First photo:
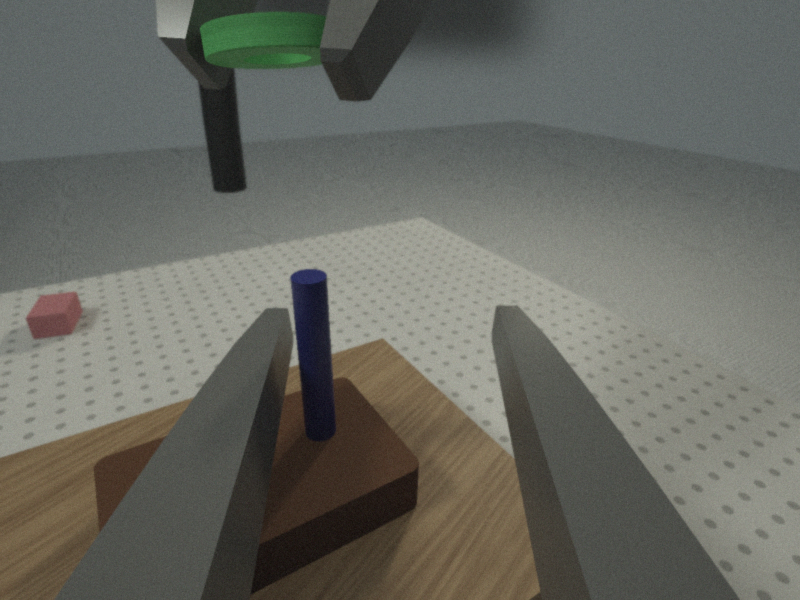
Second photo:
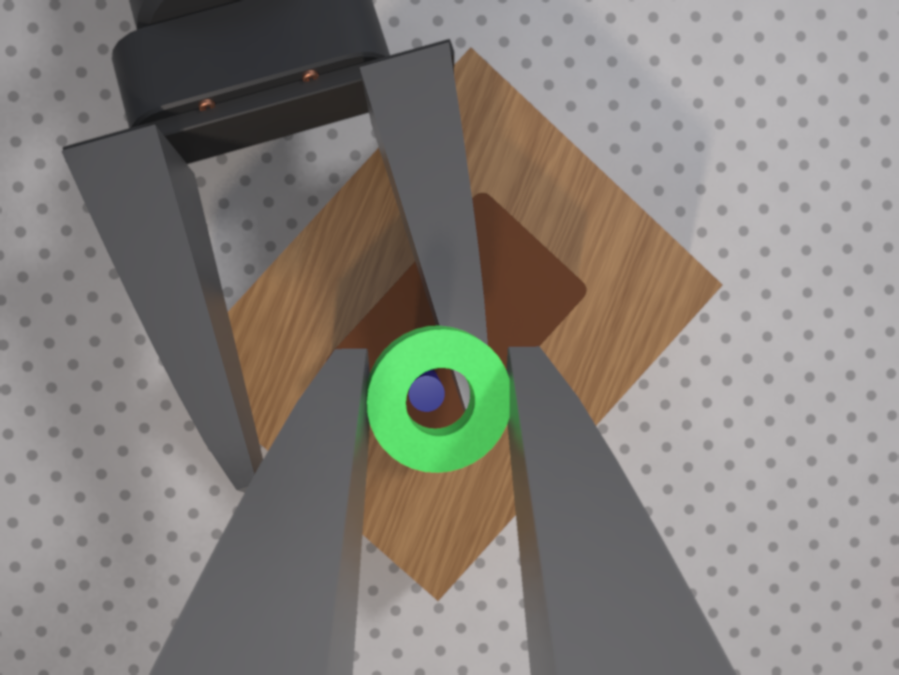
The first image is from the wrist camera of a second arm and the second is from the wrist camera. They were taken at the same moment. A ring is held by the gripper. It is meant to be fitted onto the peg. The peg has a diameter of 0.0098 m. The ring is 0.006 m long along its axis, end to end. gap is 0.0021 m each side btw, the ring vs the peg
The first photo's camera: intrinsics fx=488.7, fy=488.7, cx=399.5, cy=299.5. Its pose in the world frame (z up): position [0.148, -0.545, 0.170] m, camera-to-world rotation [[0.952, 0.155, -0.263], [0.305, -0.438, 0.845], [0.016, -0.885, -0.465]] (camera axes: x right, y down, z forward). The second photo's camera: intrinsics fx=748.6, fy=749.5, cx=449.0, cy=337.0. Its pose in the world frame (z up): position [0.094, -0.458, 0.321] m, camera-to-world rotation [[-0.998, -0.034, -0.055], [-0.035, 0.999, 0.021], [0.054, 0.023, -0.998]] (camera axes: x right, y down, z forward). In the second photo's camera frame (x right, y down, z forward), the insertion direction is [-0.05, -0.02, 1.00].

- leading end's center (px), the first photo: [277, 59]
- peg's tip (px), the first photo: [308, 276]
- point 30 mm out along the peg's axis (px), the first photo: [299, 163]
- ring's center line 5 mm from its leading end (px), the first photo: [274, 32]
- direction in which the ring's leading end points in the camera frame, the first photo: [0.06, 0.95, 0.32]
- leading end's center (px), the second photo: [436, 395]
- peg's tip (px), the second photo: [426, 393]
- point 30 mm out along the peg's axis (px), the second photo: [429, 406]
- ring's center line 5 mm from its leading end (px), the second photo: [440, 401]
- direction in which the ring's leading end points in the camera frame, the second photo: [-0.17, -0.15, 0.97]
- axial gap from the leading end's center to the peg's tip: 53 mm
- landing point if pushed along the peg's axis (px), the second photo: [429, 376]
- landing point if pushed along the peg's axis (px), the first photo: [298, 283]
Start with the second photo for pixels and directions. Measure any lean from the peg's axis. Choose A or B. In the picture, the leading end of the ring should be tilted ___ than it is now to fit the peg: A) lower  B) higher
A
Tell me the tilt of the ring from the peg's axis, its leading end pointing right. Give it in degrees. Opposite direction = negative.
-6.8
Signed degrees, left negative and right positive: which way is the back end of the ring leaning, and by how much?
+6.8°
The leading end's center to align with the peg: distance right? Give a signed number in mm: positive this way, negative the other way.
-1
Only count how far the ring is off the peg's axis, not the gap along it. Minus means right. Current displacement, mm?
-1 mm
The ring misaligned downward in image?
No
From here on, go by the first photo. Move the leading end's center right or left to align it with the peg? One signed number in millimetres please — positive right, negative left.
3
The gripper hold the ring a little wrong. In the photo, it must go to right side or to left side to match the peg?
Right side
